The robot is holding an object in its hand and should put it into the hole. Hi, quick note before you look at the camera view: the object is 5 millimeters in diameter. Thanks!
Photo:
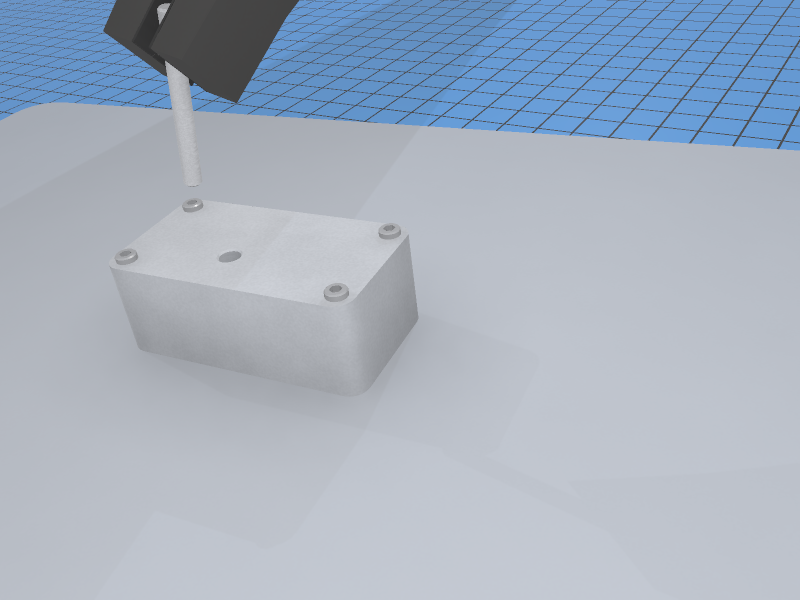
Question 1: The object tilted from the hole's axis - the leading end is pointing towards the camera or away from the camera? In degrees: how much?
8° away
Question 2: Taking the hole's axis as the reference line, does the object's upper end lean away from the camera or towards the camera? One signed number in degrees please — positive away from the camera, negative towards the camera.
-8
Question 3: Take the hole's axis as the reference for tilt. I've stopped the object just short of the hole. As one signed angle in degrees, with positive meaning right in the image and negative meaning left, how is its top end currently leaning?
6°
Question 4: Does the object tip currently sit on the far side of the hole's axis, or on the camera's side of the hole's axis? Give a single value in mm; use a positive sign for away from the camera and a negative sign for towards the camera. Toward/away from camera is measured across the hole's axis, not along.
-4.1
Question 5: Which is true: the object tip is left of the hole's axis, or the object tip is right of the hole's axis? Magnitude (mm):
4.6 mm left
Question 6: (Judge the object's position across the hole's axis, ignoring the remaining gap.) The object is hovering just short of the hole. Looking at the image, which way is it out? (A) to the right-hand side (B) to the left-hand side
B
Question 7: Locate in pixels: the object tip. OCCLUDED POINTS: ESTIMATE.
x=193, y=183
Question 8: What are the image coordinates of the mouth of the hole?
x=229, y=255
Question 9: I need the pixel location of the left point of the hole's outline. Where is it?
x=218, y=258
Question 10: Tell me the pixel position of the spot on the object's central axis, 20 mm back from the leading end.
x=183, y=115
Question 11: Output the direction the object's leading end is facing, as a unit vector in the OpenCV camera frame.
[-0.03, 0.77, 0.63]
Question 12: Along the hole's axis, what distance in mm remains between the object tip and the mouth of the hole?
26.4 mm
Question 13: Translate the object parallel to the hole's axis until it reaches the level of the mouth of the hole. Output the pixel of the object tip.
x=215, y=266
